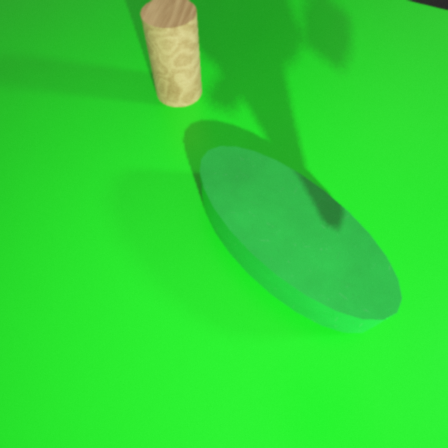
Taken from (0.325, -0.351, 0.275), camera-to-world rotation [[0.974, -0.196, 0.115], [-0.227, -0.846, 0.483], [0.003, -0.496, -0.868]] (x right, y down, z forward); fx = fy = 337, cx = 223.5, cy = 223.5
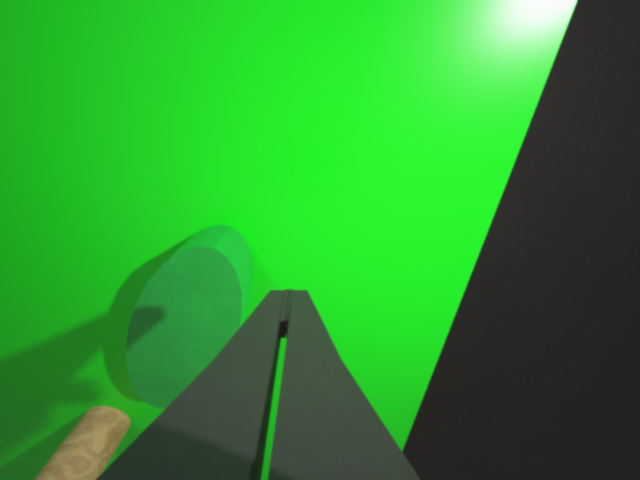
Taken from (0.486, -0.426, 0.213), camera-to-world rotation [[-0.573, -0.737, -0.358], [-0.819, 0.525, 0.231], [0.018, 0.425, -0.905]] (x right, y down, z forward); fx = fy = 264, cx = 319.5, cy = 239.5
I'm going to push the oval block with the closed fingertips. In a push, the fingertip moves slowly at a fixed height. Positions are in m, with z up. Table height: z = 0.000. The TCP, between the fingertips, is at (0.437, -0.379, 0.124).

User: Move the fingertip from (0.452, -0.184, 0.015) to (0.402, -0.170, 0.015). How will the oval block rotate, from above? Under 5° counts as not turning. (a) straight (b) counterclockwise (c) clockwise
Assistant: b
